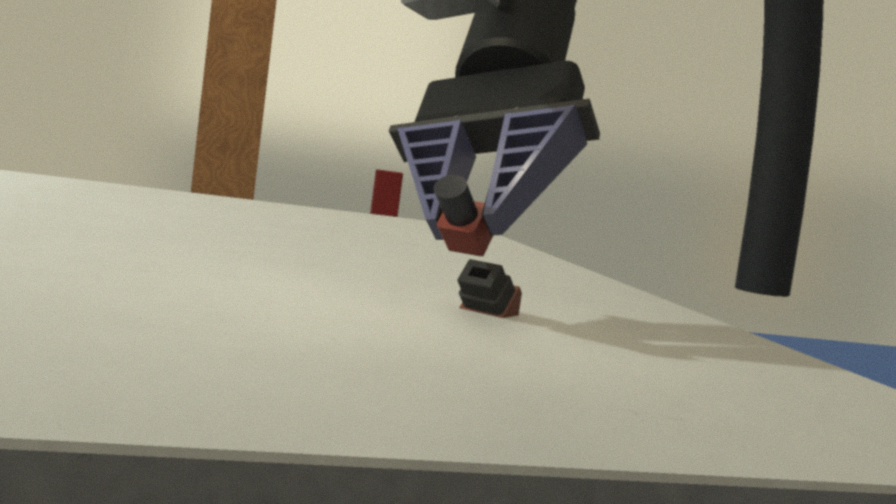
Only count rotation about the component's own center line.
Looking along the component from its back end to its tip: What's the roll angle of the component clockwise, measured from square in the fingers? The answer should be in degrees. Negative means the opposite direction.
+13
